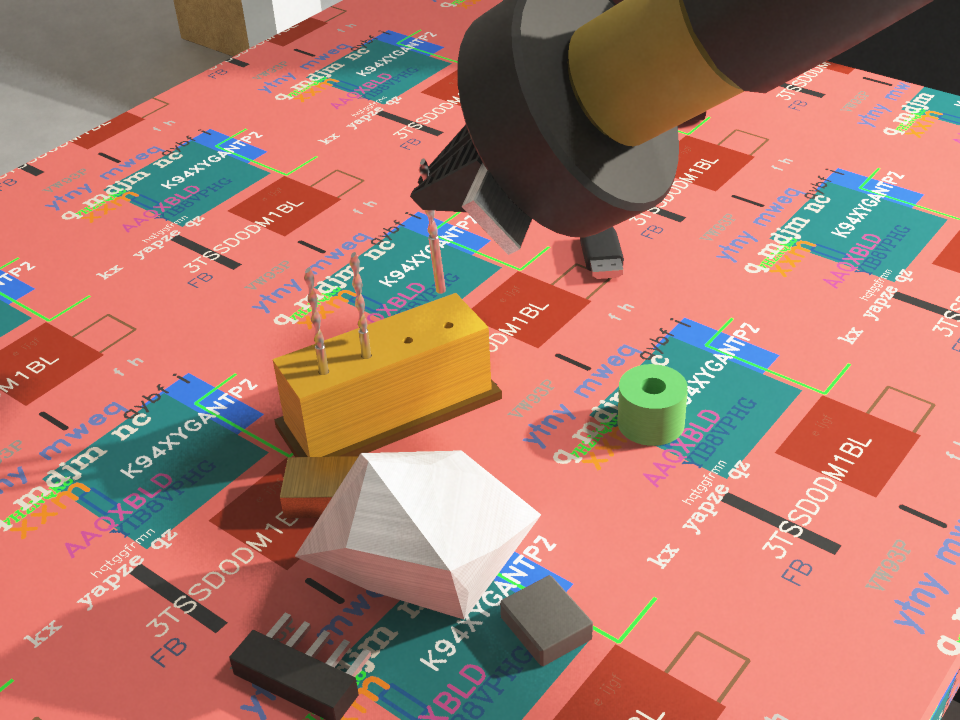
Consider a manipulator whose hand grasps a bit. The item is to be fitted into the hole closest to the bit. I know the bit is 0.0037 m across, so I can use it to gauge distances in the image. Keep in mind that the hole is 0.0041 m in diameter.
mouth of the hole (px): x=448, y=325
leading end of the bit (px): x=441, y=290
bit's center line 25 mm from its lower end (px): x=434, y=242
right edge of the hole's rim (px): x=453, y=324
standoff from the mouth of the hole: 18.6 mm
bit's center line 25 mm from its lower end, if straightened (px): x=436, y=236
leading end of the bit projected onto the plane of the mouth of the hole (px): x=443, y=329
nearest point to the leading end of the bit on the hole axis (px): x=445, y=287
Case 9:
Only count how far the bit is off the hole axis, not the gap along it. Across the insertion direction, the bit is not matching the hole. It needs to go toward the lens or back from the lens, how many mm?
Back from the lens, 2.3 mm.
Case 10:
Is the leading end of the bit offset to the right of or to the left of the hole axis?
left
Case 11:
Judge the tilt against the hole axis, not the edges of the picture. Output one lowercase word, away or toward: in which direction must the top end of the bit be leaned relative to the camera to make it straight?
away
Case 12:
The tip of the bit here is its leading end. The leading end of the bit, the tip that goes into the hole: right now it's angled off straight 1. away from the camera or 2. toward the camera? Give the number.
1
